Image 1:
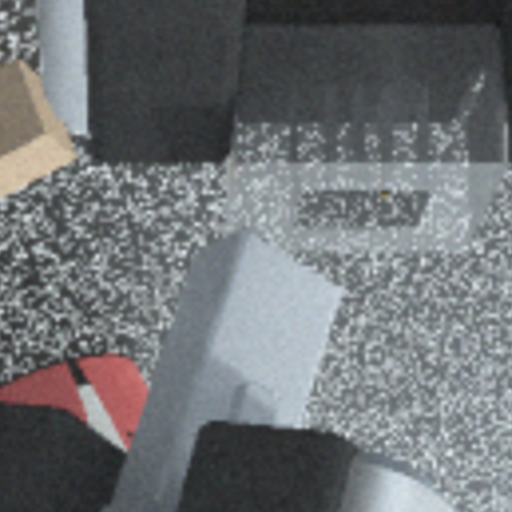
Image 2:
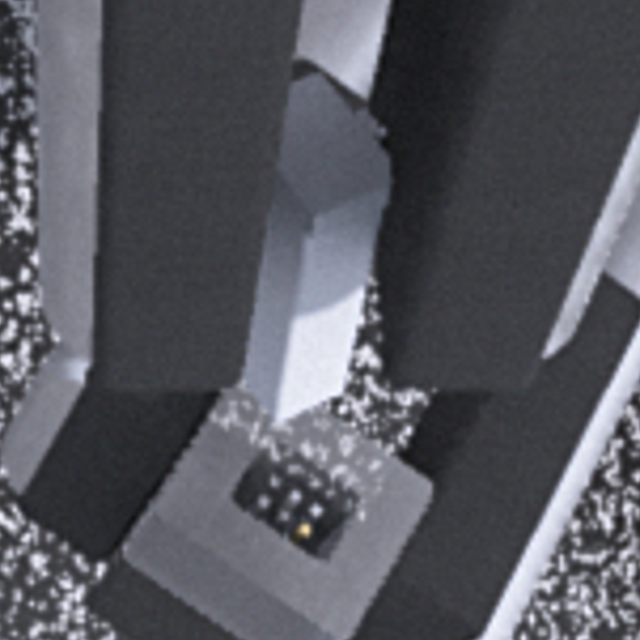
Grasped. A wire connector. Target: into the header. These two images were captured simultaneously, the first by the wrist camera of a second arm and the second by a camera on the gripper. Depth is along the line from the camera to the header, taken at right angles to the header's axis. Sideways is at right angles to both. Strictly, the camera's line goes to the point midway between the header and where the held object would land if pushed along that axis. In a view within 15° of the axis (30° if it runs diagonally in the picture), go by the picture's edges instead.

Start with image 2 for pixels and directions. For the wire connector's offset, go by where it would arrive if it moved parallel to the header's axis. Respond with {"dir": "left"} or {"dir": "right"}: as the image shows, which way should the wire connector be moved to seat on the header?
{"dir": "right"}
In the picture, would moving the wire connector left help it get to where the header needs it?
No
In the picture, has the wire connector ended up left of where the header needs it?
Yes
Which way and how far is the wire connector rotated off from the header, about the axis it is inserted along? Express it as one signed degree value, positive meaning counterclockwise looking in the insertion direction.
-32°
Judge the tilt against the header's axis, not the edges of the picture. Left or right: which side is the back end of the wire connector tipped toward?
Left
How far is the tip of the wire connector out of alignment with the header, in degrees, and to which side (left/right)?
18 degrees, right
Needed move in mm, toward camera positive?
3.9 mm
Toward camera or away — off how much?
3.9 mm away from the camera.
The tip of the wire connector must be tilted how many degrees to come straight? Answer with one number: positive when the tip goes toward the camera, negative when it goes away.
-3°
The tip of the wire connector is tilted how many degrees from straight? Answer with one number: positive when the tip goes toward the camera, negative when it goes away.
+3°
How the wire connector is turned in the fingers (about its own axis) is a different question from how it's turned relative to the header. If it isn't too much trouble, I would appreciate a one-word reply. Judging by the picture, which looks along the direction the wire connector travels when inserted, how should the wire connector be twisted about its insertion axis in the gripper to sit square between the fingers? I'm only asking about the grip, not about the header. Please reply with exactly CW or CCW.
CW
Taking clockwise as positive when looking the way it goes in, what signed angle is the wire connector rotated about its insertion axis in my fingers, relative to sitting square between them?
-29°
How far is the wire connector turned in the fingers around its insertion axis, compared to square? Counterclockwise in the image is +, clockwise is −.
29°
